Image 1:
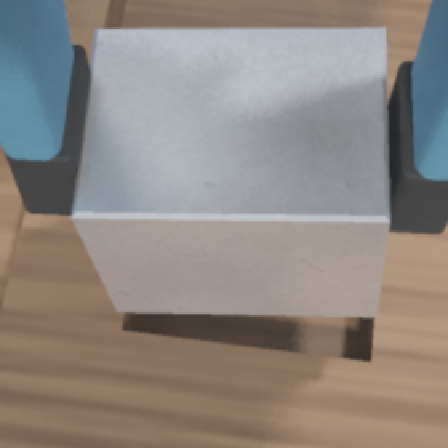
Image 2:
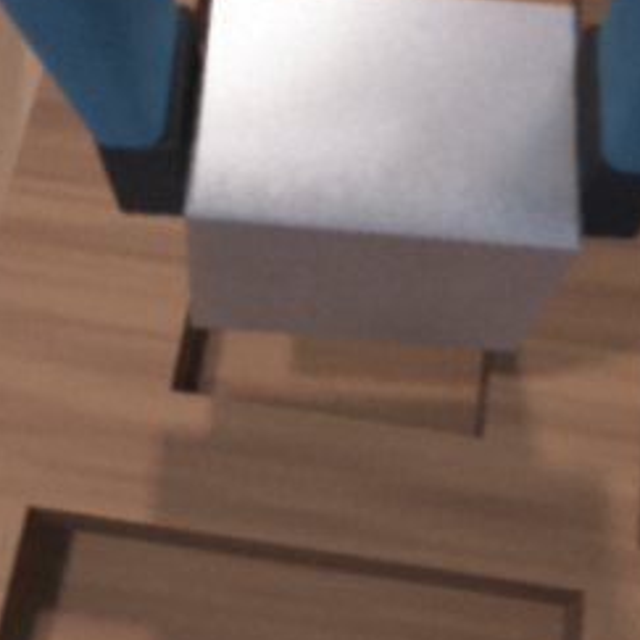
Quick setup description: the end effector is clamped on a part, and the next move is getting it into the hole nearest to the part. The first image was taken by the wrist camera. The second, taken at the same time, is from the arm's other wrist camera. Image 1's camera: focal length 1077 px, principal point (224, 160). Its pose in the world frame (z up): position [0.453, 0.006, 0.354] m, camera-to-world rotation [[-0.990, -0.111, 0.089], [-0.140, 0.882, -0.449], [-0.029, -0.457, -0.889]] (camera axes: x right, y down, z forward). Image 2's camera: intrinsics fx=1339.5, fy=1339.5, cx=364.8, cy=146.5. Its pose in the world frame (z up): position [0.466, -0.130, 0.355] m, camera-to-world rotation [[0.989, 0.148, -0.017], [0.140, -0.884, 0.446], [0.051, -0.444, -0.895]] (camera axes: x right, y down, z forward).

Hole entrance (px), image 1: (256, 259)
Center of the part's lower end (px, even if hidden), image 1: (249, 229)
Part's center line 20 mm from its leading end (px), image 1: (241, 173)
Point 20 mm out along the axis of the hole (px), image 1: (256, 213)
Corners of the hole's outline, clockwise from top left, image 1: (152, 166), (385, 192), (371, 362), (121, 330)
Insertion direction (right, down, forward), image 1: [0.03, 0.46, 0.89]
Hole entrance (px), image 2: (343, 304)
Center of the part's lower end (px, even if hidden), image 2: (358, 232)
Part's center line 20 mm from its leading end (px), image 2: (375, 167)
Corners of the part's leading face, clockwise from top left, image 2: (218, 123), (507, 149), (506, 348), (196, 323)
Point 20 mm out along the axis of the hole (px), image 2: (349, 251)
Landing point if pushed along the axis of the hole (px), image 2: (352, 286)
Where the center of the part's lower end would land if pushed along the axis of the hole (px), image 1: (250, 274)

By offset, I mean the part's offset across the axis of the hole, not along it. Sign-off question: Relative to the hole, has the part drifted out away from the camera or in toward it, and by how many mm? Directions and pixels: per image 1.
In toward the camera, 2.8 mm

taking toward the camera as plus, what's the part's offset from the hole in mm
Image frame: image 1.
+2.8 mm

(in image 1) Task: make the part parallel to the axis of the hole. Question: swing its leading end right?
No

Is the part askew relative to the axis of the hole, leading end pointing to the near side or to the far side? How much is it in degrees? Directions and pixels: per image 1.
1° to the near side

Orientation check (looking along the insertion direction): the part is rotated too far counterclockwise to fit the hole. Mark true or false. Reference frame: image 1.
True

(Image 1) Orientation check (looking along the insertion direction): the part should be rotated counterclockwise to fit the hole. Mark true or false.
False
